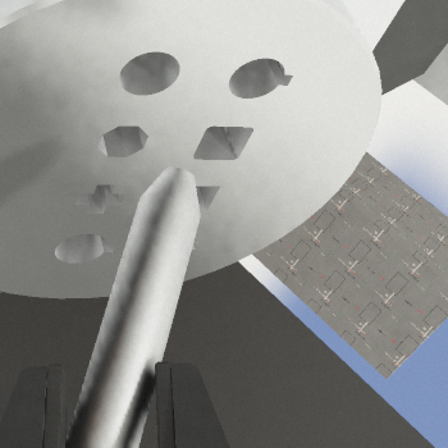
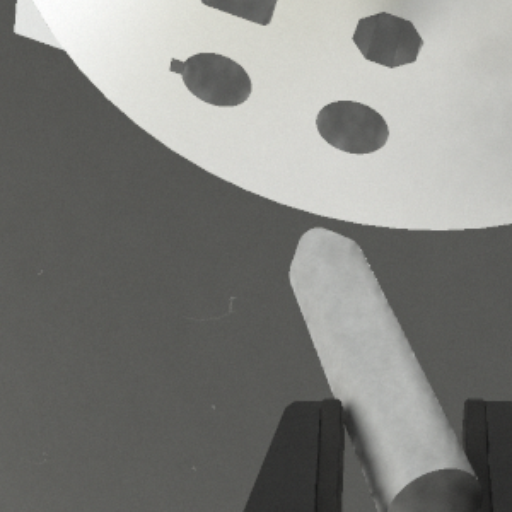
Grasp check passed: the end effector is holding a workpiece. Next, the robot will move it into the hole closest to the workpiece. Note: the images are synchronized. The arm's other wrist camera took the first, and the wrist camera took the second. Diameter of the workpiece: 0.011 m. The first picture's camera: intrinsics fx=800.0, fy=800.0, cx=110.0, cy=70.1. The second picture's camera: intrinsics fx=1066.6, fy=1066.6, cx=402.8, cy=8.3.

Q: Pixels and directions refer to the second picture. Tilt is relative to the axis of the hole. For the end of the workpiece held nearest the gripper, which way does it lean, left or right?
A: right

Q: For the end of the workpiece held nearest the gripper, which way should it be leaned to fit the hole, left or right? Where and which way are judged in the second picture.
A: left

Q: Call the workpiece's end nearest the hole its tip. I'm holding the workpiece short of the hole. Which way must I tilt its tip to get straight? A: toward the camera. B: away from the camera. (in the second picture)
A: A

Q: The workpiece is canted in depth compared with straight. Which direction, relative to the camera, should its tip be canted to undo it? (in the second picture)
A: Toward the camera
